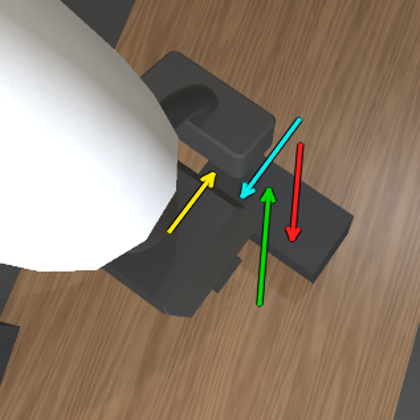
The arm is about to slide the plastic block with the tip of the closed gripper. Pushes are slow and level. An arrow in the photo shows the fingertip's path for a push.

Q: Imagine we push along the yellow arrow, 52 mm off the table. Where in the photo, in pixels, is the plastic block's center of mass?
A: (274, 212)

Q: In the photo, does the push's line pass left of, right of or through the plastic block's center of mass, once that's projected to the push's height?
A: Left of it

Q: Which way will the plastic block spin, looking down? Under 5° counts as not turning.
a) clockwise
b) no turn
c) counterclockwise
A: a
